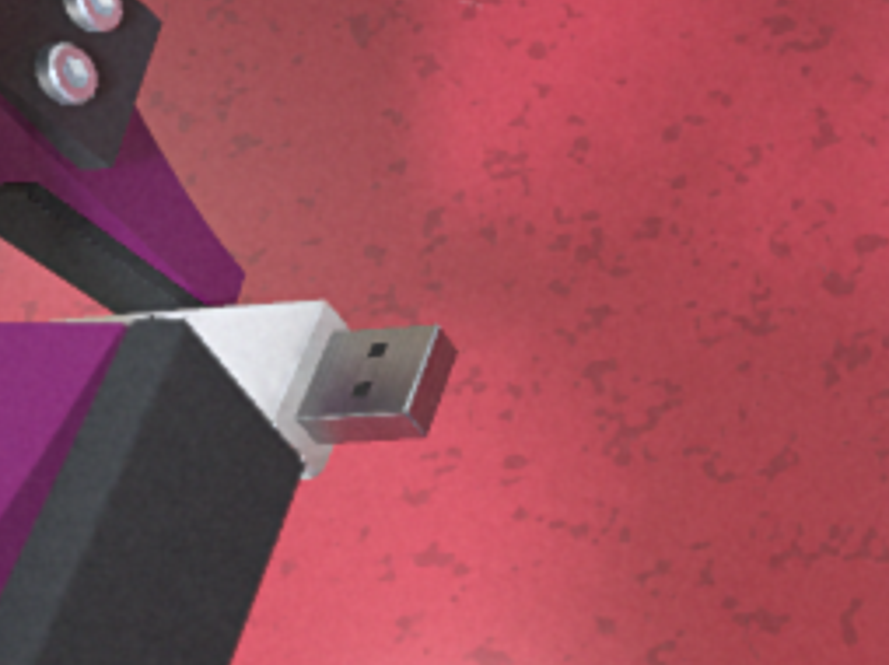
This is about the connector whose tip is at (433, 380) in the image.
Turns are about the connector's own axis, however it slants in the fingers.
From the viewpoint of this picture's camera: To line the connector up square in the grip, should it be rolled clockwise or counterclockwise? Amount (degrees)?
13° counterclockwise
